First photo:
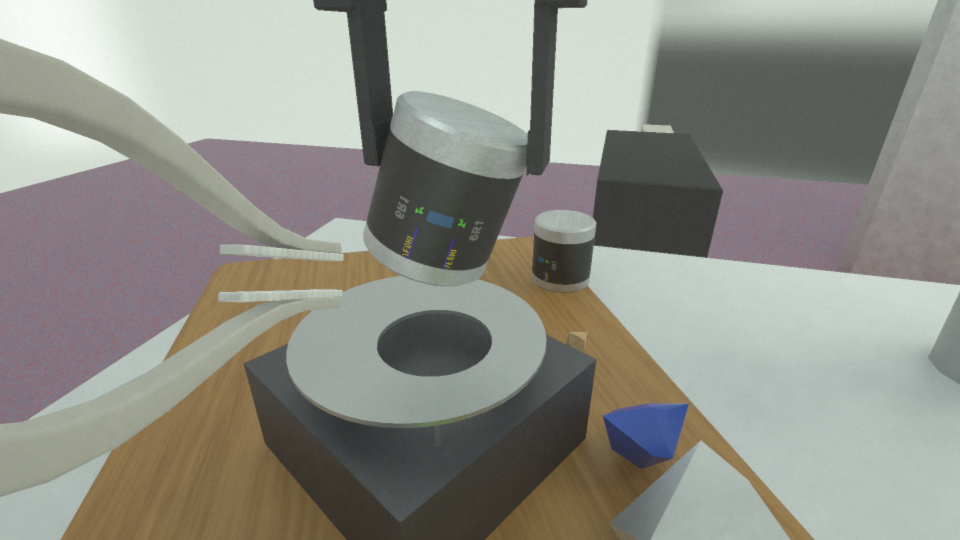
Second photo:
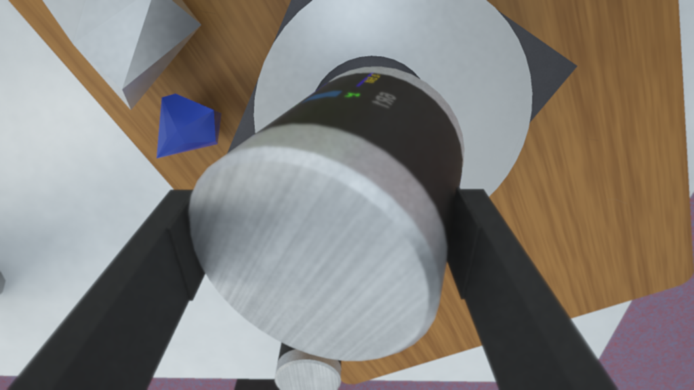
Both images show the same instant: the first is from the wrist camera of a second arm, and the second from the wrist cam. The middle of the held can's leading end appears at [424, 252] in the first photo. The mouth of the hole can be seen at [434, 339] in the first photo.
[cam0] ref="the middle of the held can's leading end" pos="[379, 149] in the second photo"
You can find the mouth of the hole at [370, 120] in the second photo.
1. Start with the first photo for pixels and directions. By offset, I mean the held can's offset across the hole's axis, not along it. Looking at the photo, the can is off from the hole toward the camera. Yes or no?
Yes
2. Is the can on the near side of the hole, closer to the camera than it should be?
Yes
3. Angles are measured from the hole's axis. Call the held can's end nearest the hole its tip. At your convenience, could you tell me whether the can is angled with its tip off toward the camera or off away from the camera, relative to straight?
Away
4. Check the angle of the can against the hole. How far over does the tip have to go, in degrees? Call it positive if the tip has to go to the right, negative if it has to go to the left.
+19°
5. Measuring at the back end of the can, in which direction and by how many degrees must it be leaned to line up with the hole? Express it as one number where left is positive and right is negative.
+19°
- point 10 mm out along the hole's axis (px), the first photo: [434, 324]
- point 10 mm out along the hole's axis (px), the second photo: [371, 126]
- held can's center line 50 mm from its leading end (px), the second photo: [331, 225]
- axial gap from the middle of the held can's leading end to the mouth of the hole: 58.2 mm
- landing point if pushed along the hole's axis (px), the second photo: [371, 105]
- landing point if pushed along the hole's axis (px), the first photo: [429, 347]
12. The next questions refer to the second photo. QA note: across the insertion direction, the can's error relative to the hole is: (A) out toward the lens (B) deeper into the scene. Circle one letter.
A
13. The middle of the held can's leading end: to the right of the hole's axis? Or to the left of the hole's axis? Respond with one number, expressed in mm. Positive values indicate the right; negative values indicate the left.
1.8
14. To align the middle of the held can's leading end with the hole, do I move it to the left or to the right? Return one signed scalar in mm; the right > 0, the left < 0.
-1.8
